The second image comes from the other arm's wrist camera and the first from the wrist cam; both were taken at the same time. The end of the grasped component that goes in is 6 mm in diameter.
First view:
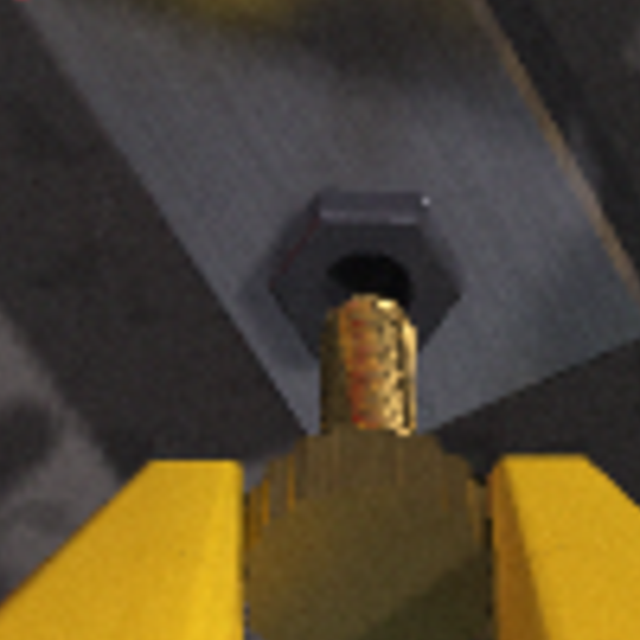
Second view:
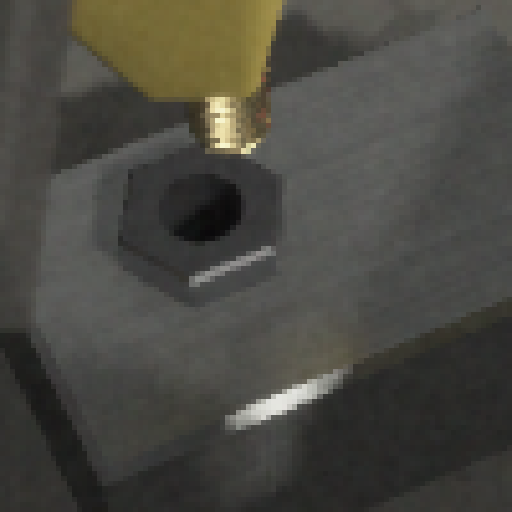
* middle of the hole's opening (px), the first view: [366, 291]
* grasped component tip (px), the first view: [366, 334]
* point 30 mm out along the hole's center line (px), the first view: [368, 559]
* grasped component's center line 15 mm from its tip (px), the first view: [367, 470]
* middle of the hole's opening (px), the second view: [201, 207]
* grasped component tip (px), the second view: [230, 123]
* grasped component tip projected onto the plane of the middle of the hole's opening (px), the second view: [238, 207]
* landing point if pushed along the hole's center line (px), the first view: [366, 256]
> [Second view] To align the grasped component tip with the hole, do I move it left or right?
left
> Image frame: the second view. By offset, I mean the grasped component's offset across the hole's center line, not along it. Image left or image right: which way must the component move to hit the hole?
Image left
